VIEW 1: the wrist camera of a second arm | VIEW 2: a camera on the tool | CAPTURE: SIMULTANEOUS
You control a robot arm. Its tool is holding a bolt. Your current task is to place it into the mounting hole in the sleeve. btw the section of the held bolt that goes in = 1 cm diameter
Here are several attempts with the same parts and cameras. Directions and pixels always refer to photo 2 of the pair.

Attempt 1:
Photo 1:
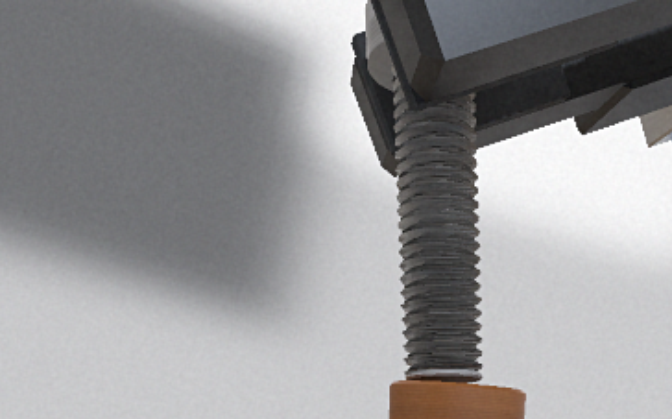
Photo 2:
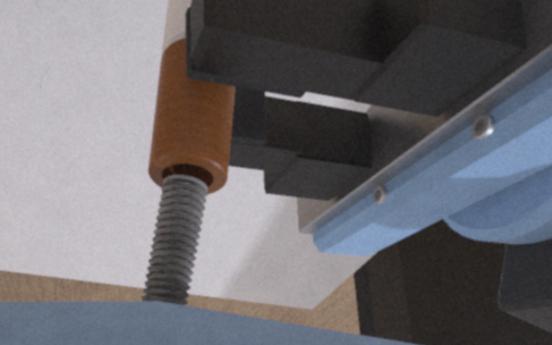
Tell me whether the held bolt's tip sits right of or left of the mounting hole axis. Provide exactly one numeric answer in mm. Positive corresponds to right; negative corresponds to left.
-0.2

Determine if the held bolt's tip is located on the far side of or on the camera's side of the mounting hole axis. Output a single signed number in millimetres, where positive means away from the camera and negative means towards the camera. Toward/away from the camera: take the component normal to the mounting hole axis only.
1.8

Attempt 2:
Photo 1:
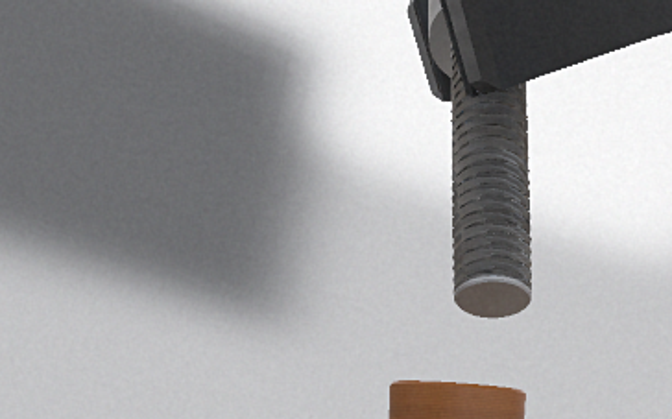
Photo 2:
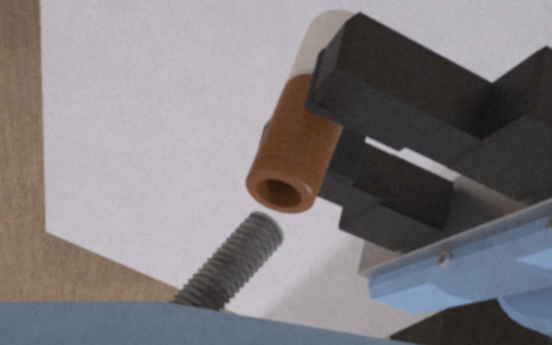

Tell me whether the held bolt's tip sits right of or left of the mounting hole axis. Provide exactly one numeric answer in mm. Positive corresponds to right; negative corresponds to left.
0.4

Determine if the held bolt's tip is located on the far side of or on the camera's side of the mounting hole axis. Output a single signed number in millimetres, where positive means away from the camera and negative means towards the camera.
-3.7
